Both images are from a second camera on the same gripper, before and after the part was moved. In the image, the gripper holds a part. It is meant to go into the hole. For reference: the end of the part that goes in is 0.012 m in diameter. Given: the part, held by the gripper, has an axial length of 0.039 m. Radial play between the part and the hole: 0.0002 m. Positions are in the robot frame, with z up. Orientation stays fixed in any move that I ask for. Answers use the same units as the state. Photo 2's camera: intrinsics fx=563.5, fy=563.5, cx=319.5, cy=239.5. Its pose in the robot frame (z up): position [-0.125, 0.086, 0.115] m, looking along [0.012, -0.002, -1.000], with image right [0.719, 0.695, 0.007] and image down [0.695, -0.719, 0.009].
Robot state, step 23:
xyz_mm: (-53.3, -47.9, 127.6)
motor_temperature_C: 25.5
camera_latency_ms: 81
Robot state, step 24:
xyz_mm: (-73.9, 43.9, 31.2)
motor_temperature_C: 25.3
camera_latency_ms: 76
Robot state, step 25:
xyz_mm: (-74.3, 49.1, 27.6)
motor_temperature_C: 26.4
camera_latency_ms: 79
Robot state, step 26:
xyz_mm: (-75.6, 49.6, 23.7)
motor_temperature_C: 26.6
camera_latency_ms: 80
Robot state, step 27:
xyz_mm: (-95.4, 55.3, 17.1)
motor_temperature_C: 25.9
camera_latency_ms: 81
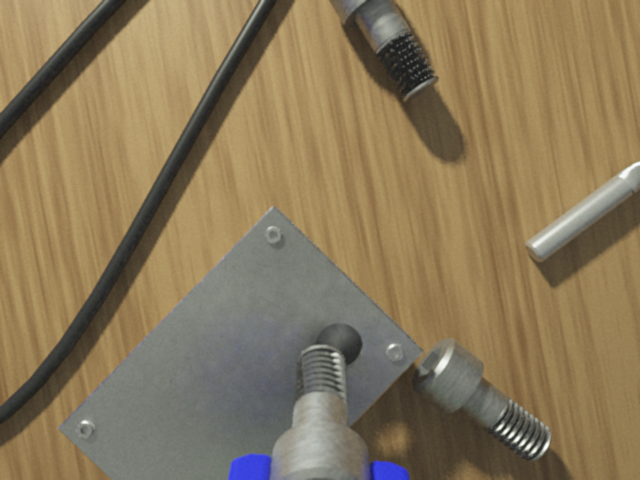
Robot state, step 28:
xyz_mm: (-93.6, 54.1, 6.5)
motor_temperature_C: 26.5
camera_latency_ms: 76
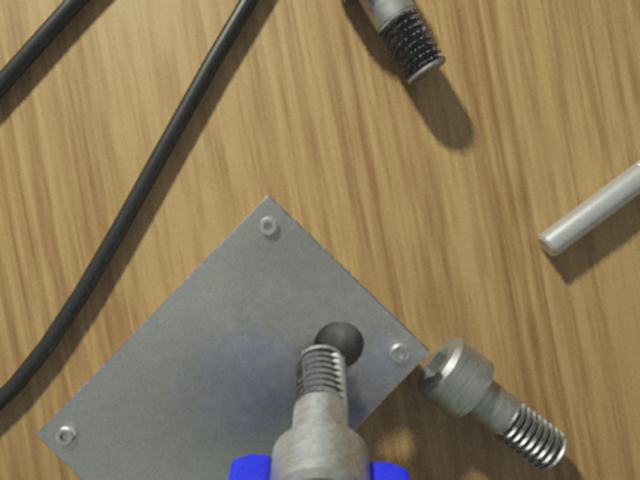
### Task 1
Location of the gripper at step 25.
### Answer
(-74.3, 49.1, 27.6)
